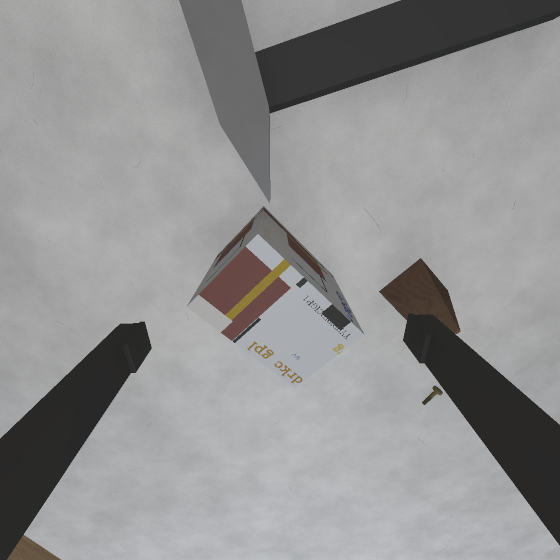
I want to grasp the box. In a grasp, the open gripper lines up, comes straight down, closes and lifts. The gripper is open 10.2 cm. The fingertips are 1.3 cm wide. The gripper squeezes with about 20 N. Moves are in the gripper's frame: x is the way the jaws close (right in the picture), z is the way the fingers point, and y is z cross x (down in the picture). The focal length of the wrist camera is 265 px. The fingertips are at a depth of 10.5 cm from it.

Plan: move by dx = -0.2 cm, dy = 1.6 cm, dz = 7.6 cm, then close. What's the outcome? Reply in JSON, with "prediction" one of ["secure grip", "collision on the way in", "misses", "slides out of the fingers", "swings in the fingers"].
{"prediction": "secure grip"}

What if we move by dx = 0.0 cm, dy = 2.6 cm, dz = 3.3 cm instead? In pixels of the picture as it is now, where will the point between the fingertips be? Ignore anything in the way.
(277, 335)

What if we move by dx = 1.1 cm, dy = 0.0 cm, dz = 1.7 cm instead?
(300, 307)
